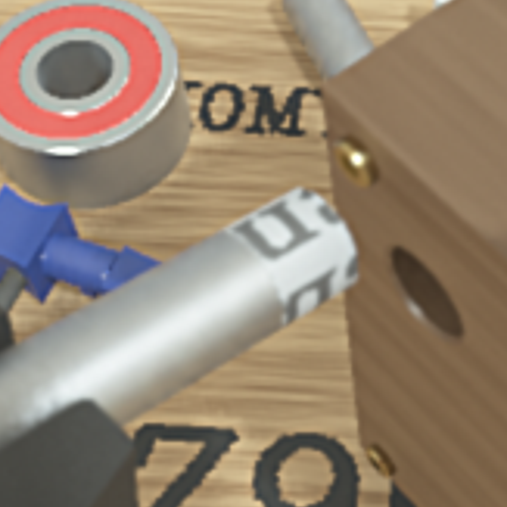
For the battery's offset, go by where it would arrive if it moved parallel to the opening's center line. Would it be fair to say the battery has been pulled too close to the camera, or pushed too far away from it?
pulled
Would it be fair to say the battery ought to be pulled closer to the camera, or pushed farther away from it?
pushed
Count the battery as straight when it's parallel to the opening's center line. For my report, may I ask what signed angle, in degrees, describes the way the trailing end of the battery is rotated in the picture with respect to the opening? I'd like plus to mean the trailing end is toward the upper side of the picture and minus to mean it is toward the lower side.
+4.5°
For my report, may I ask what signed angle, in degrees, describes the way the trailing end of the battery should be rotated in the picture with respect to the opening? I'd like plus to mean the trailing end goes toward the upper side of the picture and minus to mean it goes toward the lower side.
-4.5°
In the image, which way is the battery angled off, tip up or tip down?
Tip down
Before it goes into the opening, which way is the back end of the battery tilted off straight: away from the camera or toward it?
The back end is tilted 8.6° toward the camera.
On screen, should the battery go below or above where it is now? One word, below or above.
below
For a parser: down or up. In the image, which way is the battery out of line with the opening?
up
